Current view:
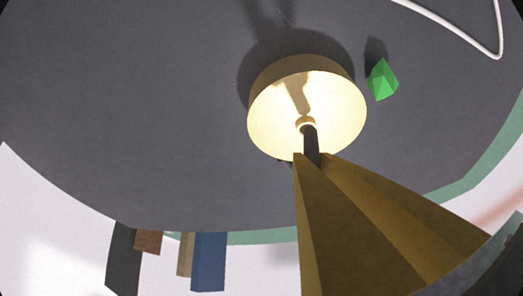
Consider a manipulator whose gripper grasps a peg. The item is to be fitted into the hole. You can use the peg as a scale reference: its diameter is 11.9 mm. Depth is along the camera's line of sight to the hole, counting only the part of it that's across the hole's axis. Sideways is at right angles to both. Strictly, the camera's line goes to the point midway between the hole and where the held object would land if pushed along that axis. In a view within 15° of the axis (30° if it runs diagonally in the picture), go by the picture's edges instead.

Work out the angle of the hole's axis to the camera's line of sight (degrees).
47.1°

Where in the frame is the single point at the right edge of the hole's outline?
(313, 128)

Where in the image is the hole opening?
(306, 129)

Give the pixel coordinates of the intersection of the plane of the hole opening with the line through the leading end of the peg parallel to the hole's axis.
(308, 123)

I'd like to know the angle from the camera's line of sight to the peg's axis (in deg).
34.9°

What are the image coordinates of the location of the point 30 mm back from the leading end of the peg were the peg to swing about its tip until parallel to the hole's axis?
(316, 161)

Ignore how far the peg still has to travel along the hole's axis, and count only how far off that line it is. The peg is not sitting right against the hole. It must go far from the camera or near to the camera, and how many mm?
Far from the camera, by 6.8 mm.

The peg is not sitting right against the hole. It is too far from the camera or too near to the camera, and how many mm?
Too near to the camera, by 6.8 mm.

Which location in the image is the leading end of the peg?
(310, 131)

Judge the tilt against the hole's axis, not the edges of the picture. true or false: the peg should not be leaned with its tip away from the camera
true

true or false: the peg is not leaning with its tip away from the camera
false

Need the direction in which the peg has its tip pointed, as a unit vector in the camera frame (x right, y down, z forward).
[0.17, -0.67, 0.73]

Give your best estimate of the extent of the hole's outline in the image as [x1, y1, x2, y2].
[299, 124, 314, 134]

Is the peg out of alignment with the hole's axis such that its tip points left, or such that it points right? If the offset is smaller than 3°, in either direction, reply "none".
right

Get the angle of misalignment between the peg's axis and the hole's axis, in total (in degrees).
14.1°
